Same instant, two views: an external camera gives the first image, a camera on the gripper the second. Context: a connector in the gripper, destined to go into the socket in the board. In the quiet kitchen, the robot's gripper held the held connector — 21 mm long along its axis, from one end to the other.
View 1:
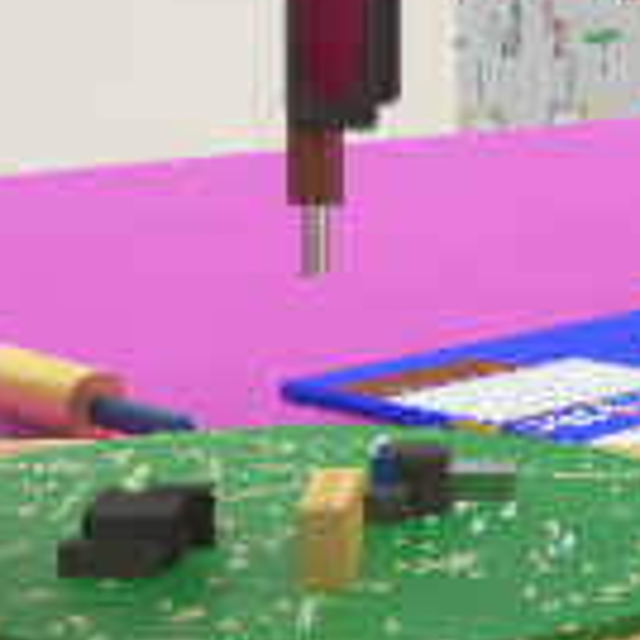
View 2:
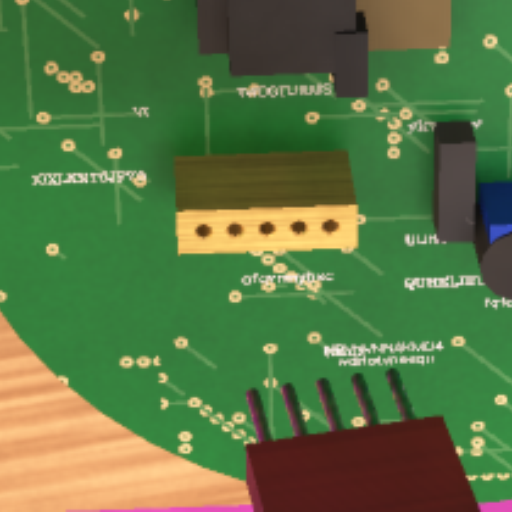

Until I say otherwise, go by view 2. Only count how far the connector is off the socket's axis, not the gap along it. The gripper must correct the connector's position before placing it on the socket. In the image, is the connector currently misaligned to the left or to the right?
To the right
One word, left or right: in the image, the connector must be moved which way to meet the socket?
left
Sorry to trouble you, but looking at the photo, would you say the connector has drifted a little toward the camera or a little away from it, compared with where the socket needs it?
toward
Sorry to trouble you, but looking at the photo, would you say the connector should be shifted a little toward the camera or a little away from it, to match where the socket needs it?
away
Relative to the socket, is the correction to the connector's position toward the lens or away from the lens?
Away from the lens
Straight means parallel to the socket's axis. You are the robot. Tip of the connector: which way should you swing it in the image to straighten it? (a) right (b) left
a
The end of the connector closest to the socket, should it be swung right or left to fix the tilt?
It should be swung right.
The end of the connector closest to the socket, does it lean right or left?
It leans left.
